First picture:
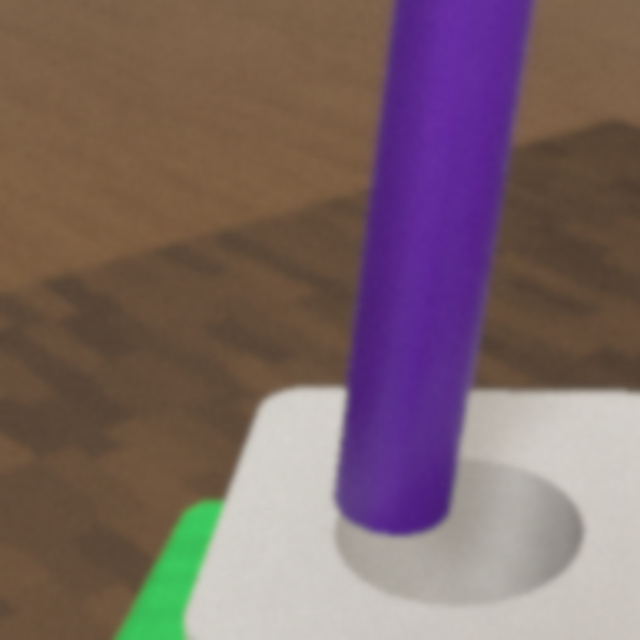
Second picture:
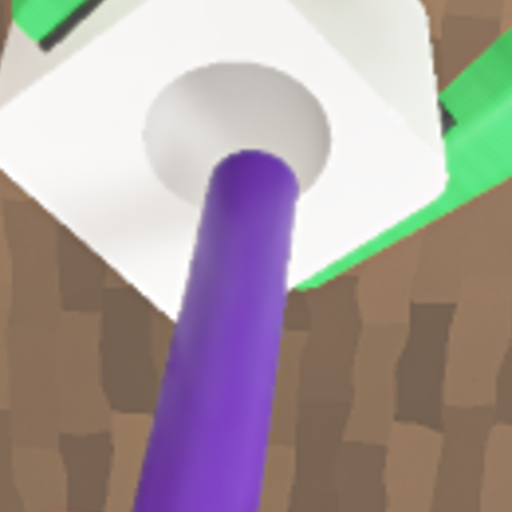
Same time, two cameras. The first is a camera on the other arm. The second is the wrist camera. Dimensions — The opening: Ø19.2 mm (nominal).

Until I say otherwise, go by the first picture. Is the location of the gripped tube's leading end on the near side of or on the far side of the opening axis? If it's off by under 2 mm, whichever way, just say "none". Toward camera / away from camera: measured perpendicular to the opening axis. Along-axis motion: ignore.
far side
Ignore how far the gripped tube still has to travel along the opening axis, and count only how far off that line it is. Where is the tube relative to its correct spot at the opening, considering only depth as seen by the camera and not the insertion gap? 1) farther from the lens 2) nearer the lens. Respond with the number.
1
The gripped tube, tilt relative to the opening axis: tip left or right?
left
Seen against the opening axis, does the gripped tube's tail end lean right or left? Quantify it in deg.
8° right
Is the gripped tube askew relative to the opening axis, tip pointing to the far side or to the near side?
far side
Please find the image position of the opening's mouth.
(459, 526)
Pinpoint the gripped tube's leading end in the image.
(392, 498)
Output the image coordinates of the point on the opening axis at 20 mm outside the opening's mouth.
(458, 287)
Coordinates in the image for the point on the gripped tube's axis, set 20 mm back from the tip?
(425, 270)
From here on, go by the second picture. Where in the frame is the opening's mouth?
(237, 140)
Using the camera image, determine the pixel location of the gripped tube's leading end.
(253, 189)
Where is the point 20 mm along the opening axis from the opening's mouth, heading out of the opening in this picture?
(229, 268)
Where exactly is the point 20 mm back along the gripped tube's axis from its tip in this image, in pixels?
(234, 297)
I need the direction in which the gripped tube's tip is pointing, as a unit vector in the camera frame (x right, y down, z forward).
[0.09, -0.45, 0.89]
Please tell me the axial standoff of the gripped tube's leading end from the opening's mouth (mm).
0.8
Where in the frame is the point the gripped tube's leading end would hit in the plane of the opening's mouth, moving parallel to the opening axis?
(253, 184)
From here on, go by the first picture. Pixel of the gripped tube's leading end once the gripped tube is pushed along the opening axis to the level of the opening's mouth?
(392, 508)
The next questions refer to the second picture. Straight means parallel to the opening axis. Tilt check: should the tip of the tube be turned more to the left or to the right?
left
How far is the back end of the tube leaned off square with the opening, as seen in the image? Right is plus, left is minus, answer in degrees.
-4°
